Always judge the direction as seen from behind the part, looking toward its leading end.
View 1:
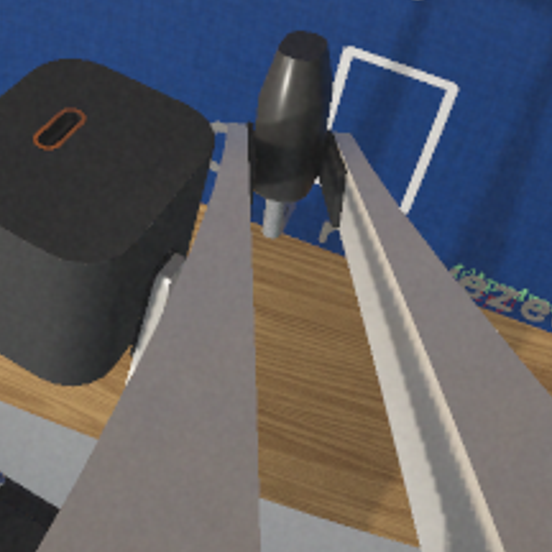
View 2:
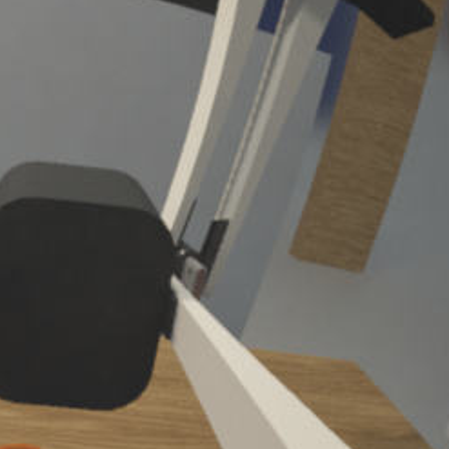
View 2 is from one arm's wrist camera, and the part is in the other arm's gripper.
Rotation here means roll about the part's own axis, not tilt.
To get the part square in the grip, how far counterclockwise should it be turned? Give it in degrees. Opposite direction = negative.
+18

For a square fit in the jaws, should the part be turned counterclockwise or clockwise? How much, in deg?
18° counterclockwise
